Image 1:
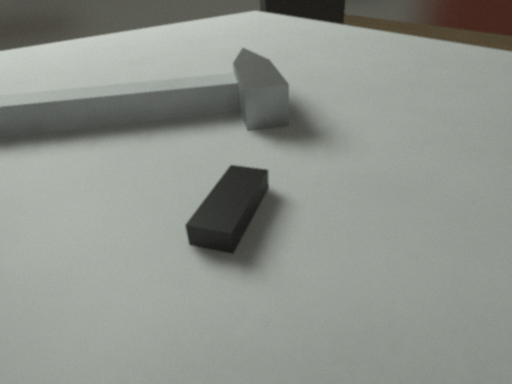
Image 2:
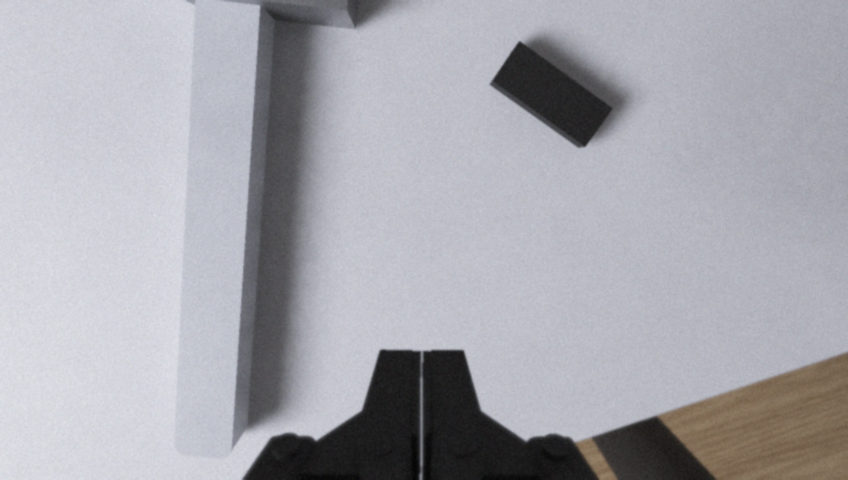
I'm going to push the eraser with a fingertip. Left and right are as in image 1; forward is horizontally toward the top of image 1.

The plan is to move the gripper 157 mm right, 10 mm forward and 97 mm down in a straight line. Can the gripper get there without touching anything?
Yes
